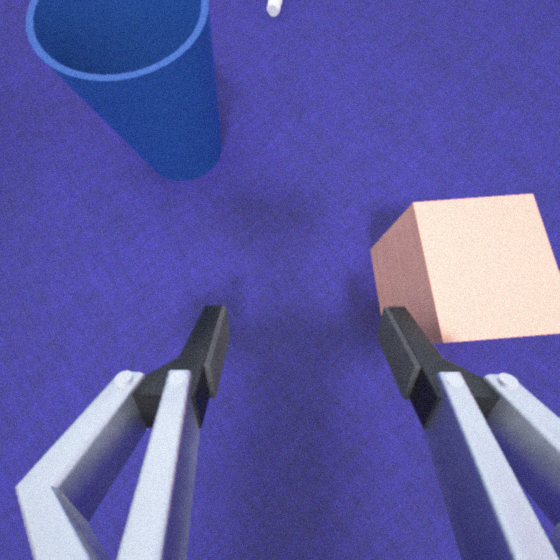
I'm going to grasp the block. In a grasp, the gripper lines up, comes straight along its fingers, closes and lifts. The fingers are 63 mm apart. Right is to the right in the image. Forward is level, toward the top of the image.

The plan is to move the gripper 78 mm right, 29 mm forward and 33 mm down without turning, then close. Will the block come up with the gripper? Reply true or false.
true

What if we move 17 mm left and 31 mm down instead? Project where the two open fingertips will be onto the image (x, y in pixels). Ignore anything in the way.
(207, 326) and (327, 327)

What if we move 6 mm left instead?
(214, 320) and (365, 321)

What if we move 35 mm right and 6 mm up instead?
(314, 319) and (473, 320)
